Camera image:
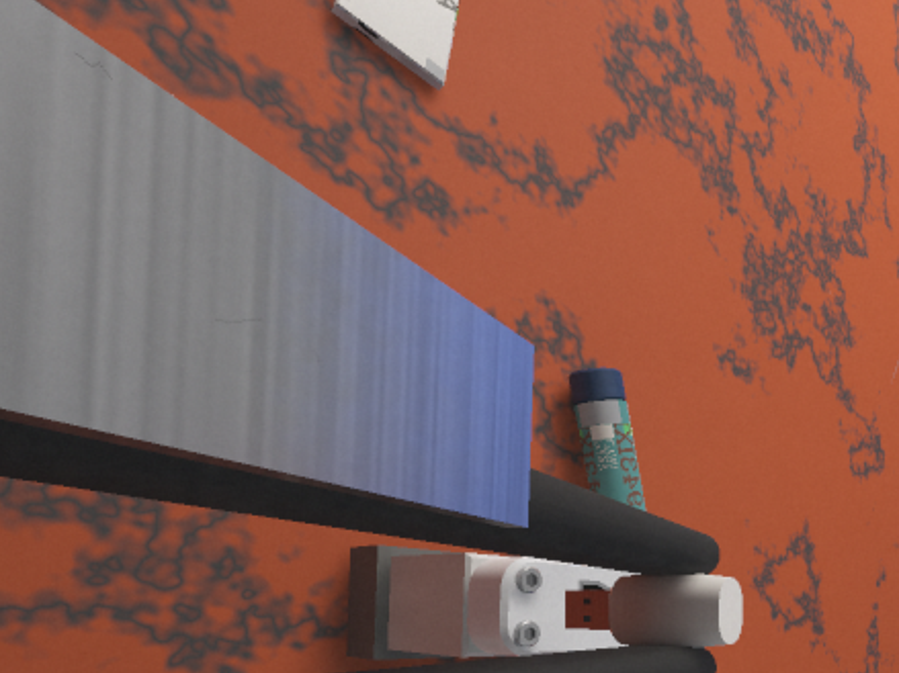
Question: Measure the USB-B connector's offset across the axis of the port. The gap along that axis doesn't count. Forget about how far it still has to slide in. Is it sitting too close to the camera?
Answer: Yes
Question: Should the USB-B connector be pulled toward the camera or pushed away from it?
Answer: pushed
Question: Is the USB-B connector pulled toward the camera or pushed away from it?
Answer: pulled
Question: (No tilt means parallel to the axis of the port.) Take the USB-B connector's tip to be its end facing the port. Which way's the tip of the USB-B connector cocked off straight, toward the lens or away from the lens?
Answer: Toward
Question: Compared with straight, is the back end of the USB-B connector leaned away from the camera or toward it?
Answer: Away from the camera
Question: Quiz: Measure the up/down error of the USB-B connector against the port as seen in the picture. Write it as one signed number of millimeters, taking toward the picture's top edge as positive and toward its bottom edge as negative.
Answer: -1.9 mm
